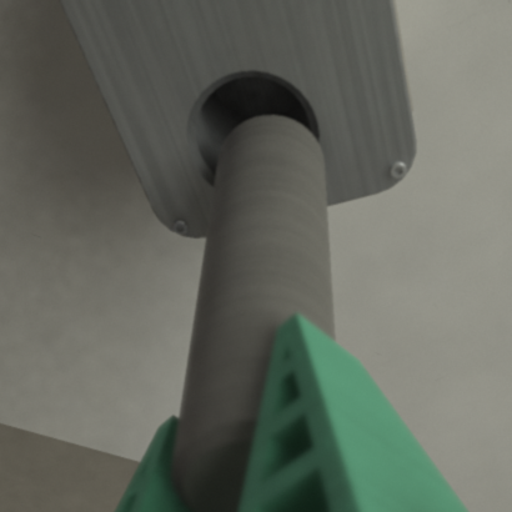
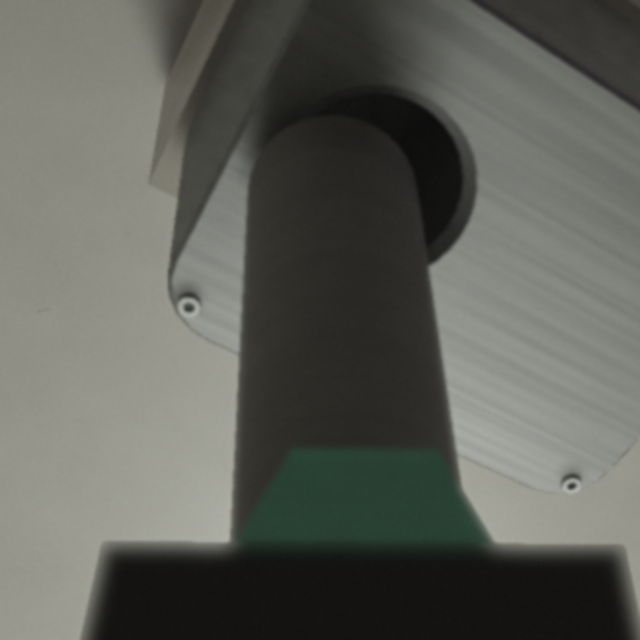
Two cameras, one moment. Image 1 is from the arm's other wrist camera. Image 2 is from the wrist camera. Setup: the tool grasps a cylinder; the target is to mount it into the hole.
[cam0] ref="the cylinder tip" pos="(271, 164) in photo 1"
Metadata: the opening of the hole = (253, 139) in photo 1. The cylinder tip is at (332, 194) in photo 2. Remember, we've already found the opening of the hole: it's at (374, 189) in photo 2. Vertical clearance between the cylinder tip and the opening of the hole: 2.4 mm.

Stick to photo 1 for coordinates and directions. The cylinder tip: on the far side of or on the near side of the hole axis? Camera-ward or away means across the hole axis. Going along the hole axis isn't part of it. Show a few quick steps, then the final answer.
Photo 1: tip at (271, 164), hole at (253, 139)
Photo 2: tip at (332, 194), hole at (374, 189)
Let g be the gap along the axis, d the offset away from photo 1's camera, and s the offset to the right in photo 1
s ≈ 4.7 mm
In photo 1 it looks 5.1 mm out along the axis: 0.41 g + 0.91 d - 0.03 s = 5.1
In photo 2 it looks 0.0 mm out along the axis: 0.45 g - 0.75 d + 0.49 s = 0.0
Solving: g = 2.6 mm, d = 4.6 mm
Answer: far side

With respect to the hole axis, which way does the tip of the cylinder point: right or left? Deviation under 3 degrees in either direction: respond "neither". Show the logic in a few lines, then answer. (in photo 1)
Tip at (271, 164)
50 mm back along its center line: (266, 283)
If it were straight, that would be at (266, 283)
The difference has a component of 0.0 px left
At about 5.14 px/mm, that's 0.0 / 5.14 = 0.0 mm
Its back end leans asin(0.0 / 50) = 0° that way
Answer: neither
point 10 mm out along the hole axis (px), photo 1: (251, 159)
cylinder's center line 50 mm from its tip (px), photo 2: (342, 389)
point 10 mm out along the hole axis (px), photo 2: (378, 222)
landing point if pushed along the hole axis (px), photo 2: (331, 186)
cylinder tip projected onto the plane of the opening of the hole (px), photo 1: (271, 160)
